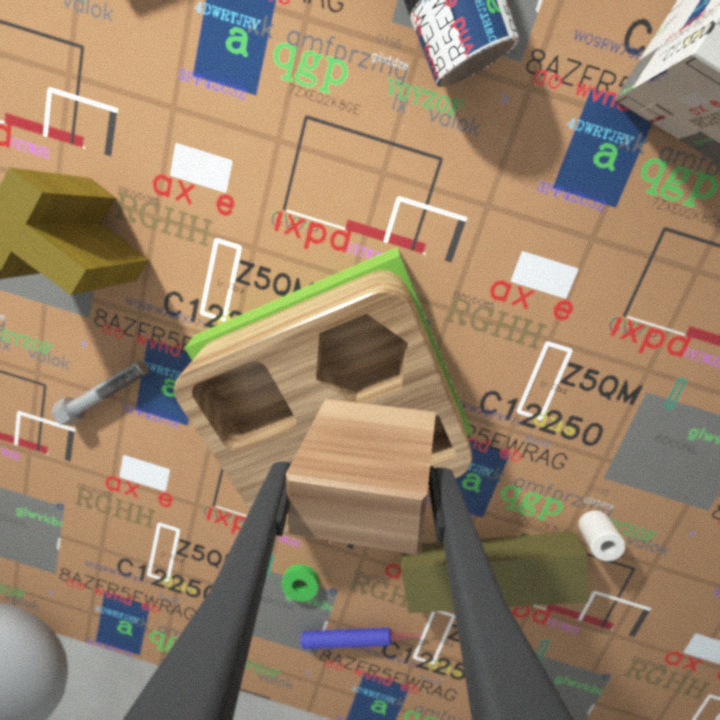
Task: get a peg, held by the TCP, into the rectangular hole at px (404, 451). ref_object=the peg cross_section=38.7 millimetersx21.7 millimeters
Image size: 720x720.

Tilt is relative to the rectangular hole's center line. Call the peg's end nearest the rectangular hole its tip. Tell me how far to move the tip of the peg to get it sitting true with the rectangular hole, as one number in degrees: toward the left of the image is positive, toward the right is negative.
9°

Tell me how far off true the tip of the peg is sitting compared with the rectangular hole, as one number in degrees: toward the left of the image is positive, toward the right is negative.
-9°

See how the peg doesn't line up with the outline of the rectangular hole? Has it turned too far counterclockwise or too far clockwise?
clockwise

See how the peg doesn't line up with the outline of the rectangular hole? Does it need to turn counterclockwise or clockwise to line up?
counterclockwise

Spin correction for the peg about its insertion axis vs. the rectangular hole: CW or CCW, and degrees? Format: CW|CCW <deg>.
CCW 26

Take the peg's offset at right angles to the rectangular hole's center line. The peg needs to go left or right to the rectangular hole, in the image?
Right

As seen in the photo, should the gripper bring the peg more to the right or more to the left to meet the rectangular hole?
It should bring it more to the right.

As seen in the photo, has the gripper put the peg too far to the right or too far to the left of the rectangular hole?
It has put it too far to the left.

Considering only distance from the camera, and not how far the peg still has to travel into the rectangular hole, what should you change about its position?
Move it farther from the camera
